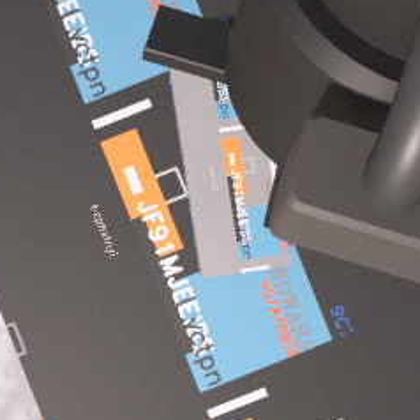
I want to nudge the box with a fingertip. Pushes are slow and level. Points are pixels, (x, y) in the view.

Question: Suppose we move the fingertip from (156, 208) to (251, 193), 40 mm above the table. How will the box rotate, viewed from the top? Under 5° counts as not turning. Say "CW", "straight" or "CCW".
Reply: CCW
